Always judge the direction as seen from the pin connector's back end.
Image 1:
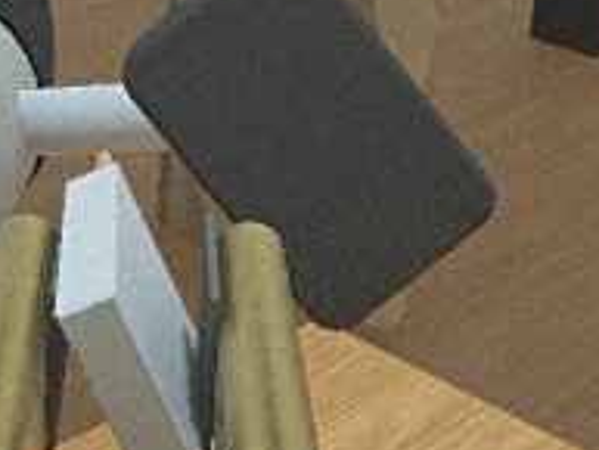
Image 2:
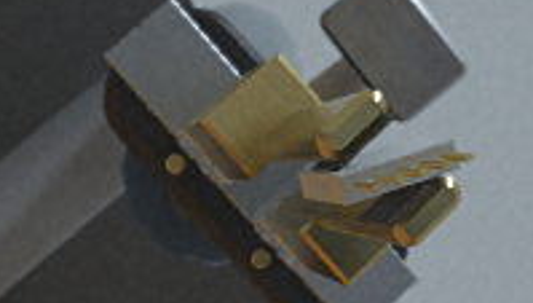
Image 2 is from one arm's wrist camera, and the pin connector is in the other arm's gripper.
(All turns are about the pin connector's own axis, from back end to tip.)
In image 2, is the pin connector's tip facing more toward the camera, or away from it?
Toward

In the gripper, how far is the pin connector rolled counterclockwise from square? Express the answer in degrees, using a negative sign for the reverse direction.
26
